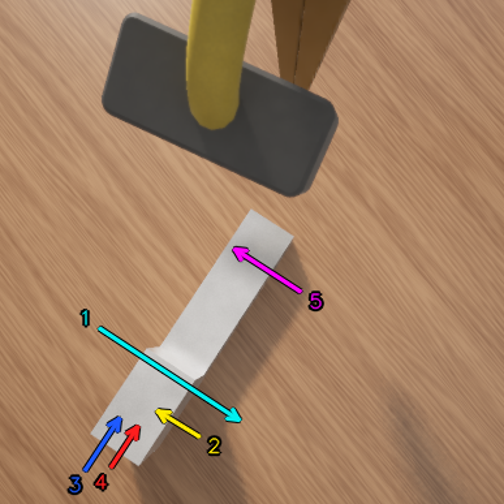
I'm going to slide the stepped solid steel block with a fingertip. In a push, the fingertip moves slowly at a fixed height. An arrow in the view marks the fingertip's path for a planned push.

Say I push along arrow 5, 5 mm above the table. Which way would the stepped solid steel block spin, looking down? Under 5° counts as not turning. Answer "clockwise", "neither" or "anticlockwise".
anticlockwise
